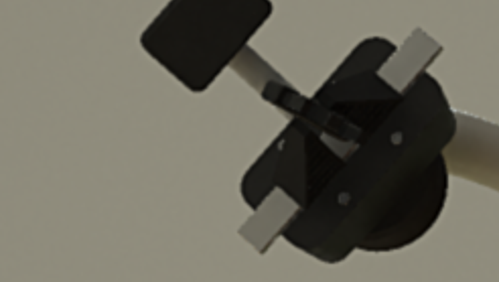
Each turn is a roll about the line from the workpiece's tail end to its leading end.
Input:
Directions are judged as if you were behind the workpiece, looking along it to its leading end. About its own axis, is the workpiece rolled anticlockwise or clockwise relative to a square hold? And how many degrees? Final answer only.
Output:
12° clockwise

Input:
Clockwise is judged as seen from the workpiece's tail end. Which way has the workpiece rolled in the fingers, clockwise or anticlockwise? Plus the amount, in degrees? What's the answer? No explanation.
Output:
12° clockwise

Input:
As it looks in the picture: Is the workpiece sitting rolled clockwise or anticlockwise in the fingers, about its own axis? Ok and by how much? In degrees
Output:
12° anticlockwise
